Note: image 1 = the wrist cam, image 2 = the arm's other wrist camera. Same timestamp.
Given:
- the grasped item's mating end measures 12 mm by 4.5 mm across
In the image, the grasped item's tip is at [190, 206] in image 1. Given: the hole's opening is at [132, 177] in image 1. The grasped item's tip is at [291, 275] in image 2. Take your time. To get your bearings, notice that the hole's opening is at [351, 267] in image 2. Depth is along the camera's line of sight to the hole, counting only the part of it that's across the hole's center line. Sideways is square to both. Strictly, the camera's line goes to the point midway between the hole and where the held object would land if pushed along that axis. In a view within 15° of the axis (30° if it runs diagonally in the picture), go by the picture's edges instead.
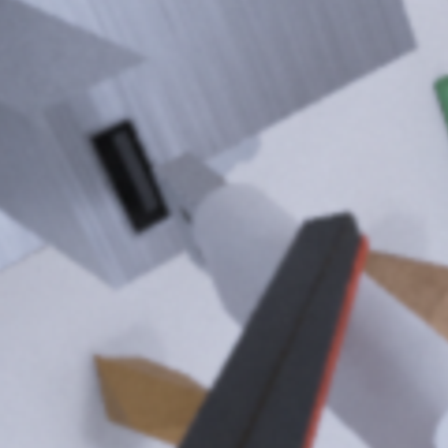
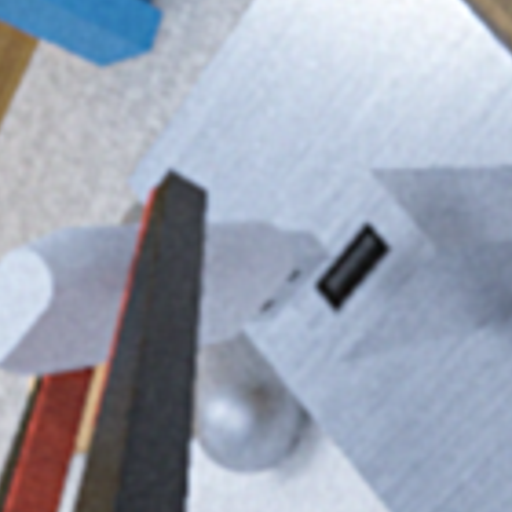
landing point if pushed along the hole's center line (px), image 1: [133, 174]
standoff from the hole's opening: 13 mm
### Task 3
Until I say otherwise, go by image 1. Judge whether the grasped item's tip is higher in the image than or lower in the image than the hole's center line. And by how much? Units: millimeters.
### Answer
0 mm
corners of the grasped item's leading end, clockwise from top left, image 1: [150, 167], [190, 148], [226, 242], [189, 261]
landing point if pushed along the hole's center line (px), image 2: [349, 267]
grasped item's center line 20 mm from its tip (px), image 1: [280, 285]
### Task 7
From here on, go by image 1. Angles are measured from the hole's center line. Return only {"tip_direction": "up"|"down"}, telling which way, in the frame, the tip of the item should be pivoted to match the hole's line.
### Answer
{"tip_direction": "down"}
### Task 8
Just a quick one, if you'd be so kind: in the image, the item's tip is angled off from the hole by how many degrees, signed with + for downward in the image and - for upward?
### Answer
-7°
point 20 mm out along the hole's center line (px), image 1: [218, 226]
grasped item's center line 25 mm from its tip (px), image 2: [181, 287]
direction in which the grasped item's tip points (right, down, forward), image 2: [0.40, -0.11, 0.91]
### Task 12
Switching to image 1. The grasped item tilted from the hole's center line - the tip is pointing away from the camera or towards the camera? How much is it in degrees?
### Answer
3° towards
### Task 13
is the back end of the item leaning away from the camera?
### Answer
yes
